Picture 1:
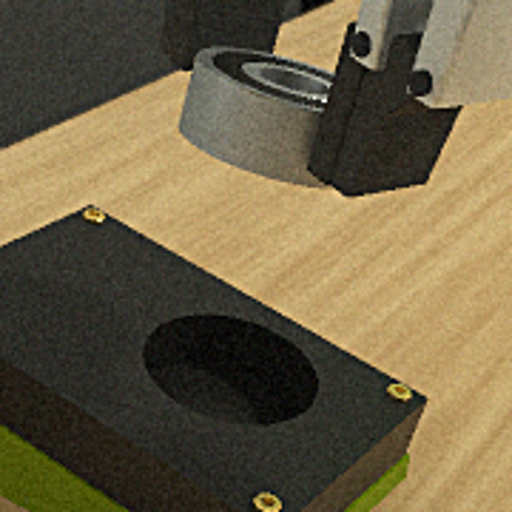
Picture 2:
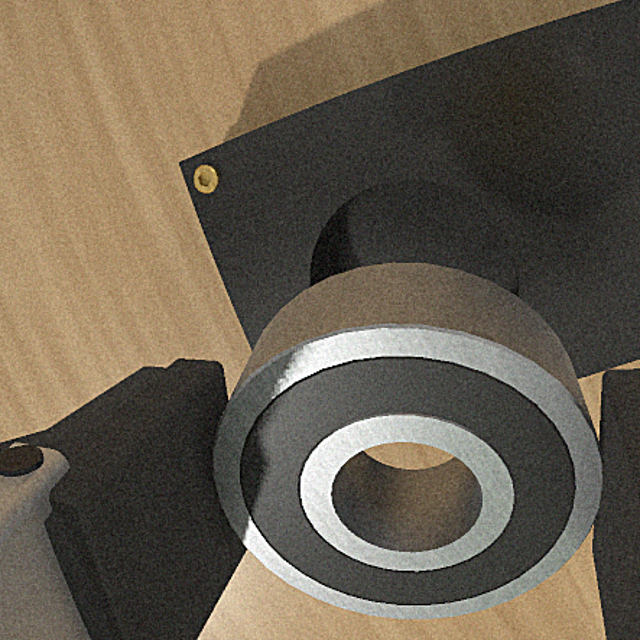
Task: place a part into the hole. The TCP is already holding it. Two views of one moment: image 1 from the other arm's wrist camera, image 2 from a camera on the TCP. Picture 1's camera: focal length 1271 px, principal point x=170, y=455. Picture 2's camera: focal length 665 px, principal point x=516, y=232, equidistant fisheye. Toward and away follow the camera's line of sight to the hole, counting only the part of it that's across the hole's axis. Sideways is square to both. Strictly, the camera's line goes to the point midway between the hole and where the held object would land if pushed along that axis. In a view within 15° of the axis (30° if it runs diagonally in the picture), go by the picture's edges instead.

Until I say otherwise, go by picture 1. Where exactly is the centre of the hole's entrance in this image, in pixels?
x=231, y=367
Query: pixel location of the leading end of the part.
x=273, y=150
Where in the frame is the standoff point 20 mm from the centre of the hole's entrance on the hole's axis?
x=251, y=296
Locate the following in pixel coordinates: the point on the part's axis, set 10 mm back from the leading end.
x=287, y=104
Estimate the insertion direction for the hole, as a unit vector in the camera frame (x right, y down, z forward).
[-0.19, 0.75, 0.64]
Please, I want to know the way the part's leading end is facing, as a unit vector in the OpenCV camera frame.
[-0.24, 0.84, 0.49]
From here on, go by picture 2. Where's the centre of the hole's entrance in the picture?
x=412, y=286
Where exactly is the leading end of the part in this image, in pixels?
x=410, y=420
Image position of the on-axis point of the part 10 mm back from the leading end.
x=408, y=471
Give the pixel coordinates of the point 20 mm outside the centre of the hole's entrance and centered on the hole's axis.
x=394, y=318
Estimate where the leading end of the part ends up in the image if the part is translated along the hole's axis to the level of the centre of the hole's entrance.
x=450, y=298
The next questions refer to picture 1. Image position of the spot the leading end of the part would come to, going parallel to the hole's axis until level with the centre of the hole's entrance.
x=220, y=346
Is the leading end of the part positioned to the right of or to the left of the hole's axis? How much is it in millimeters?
left, 3.7 mm
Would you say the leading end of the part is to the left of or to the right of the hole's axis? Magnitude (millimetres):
left, 3.7 mm
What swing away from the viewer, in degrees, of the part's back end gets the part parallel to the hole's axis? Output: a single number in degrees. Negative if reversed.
-10
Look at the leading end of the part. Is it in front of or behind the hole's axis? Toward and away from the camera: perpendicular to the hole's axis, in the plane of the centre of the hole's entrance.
behind
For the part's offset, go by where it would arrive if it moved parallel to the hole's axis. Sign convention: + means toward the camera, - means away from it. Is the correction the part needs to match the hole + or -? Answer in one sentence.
The correction is +.
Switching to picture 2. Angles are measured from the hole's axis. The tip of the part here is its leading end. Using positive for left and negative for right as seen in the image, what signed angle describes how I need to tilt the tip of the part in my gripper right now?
-9°
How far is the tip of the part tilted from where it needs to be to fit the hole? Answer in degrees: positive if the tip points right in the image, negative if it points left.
-9°
